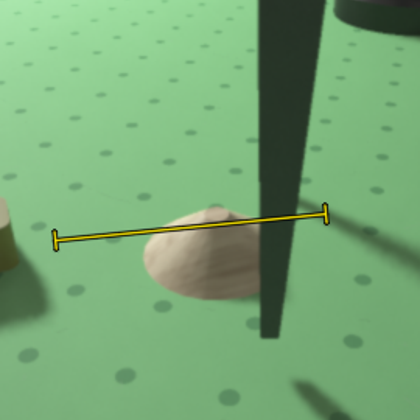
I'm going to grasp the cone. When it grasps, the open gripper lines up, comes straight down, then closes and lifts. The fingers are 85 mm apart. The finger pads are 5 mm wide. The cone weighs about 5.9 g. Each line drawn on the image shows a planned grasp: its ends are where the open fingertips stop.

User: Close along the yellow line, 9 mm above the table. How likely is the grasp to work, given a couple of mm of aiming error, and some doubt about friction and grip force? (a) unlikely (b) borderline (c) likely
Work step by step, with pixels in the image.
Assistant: Open fingertips: (55, 240) and (325, 214)
Way in: clear.
The fingers overlap it by 6 mm from their tips.
They meet a corner or a slope.
That's too steep for friction to hold.
Answer: a
